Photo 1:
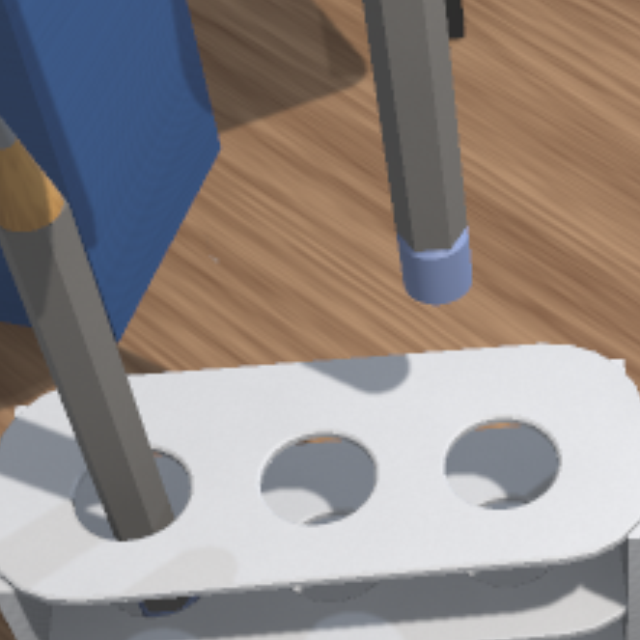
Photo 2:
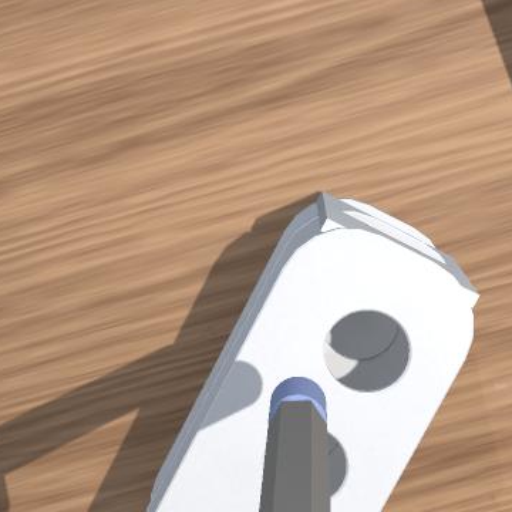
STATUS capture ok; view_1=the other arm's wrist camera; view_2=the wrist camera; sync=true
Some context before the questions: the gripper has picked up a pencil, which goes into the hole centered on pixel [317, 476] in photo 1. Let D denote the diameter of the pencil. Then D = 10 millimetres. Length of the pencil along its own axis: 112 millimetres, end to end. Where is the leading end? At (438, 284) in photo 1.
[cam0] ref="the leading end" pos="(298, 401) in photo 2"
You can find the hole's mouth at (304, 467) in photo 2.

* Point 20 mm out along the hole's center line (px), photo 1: (298, 391)
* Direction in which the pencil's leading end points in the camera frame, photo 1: [0.00, 0.61, 0.79]
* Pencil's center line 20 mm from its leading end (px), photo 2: (296, 446)
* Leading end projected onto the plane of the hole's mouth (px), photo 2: (297, 354)
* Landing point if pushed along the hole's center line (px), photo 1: (451, 402)
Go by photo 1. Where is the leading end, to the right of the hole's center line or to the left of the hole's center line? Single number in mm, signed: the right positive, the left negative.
22.1
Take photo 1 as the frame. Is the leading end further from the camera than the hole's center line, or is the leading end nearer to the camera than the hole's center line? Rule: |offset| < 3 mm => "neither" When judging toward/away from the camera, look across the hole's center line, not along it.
Further
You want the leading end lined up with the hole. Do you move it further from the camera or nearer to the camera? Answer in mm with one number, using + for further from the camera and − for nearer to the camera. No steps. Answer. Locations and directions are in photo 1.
-10.3
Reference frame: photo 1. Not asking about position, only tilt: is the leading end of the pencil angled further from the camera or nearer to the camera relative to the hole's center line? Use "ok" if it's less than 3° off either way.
ok
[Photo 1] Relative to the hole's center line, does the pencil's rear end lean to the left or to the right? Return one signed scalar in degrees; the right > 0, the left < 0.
0
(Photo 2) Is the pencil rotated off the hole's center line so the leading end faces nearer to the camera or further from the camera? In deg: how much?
0°
